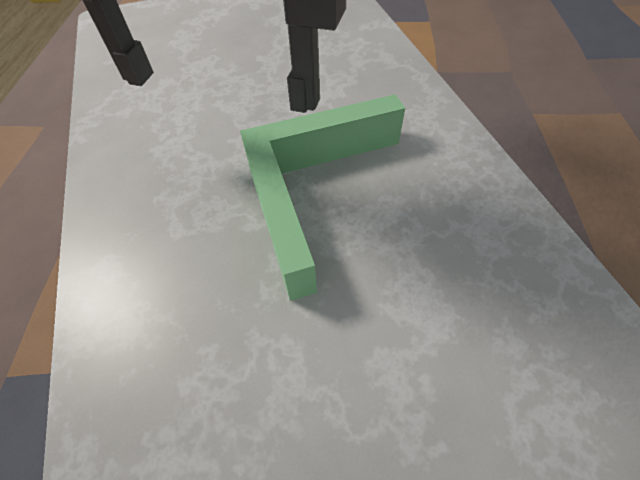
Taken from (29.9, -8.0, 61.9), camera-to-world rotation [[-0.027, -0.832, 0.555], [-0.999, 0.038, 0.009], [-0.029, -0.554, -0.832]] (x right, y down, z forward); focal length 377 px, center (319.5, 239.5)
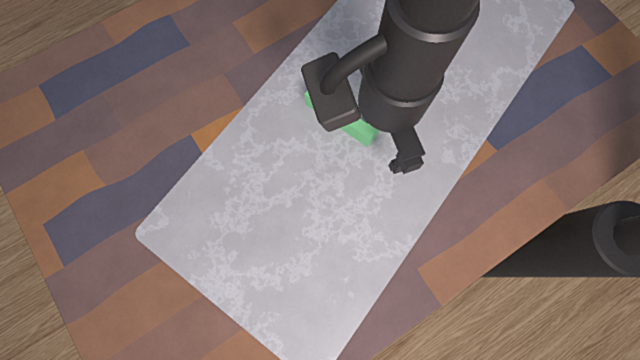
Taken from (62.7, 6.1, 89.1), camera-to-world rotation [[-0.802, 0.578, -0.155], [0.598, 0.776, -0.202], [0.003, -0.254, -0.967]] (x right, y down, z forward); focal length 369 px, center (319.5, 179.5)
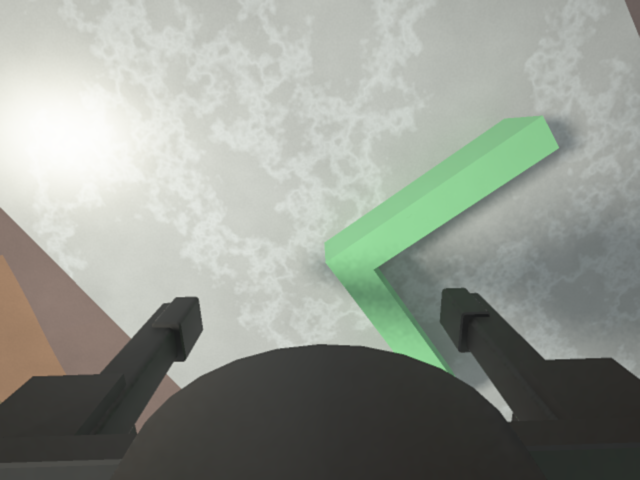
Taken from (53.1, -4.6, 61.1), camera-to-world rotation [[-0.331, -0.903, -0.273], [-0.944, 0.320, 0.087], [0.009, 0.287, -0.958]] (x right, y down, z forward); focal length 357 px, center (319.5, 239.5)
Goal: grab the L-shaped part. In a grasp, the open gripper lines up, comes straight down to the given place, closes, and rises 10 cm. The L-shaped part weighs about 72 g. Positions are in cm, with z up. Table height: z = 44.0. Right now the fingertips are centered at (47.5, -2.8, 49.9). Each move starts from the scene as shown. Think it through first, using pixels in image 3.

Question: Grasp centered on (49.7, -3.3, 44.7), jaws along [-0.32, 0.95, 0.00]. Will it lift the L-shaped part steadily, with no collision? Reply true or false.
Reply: Open fingertips: (248, 265) and (387, 157)
Their height above the table: 0.7 cm
Way in: clear.
Between the pads: nothing. They close 1.0 cm to the side of it.
Answer: false

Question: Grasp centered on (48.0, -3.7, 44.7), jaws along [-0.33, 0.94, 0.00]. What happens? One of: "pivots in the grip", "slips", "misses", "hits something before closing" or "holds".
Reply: Open fingertips: (269, 291) and (405, 188)
Their height above the table: 0.7 cm
Way in: a finger hits the L-shaped part at (429, 206).
Answer: hits something before closing

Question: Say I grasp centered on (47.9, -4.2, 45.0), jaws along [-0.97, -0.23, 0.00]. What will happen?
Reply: Open fingertips: (296, 169) and (387, 310)
Their height above the table: 1.0 cm
Way in: a finger hits the L-shaped part at (384, 338).
Answer: A finger hits the L-shaped part on the way in.
